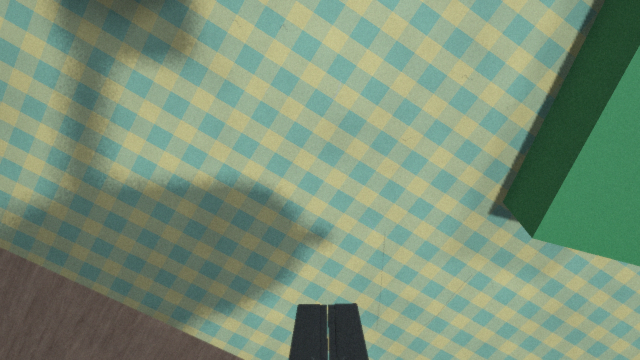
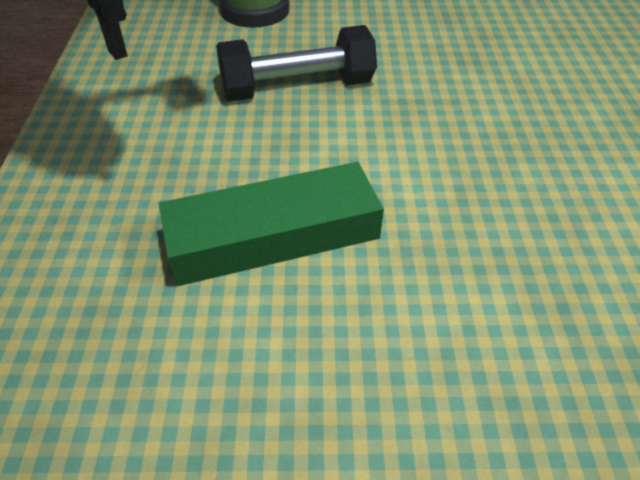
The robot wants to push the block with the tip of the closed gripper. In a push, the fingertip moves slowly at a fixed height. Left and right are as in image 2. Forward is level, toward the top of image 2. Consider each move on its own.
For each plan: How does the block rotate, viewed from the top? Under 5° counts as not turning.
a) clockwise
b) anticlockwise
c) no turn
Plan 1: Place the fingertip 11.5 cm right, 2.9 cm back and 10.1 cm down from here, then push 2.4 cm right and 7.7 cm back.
a
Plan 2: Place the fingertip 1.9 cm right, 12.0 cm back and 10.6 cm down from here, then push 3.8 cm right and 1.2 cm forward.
c
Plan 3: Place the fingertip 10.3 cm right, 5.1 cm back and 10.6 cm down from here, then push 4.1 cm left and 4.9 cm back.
b
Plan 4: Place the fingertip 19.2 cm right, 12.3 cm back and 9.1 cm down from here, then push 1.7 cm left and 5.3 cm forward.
b
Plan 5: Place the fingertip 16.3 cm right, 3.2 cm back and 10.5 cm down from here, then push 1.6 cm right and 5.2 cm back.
a
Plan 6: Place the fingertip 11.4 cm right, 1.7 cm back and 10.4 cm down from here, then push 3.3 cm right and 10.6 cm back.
a
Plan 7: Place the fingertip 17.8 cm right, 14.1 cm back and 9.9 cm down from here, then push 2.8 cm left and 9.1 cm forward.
b
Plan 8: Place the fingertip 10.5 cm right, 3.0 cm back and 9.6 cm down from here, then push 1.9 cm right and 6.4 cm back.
c
